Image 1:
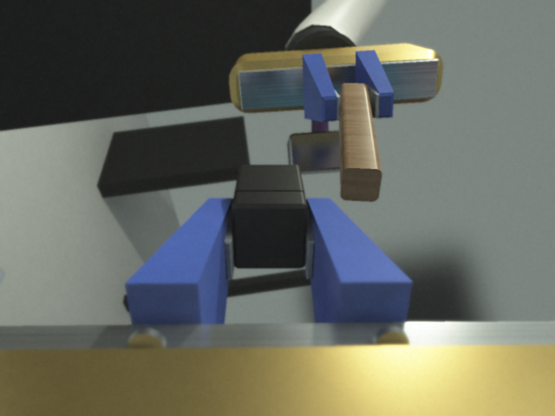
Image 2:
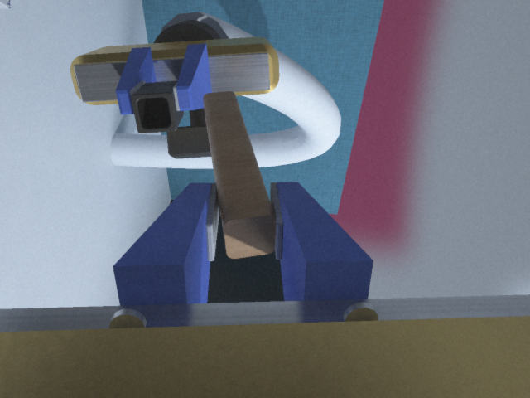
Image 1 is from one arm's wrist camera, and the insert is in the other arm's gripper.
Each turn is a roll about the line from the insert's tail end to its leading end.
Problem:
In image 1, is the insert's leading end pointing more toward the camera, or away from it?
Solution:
Toward
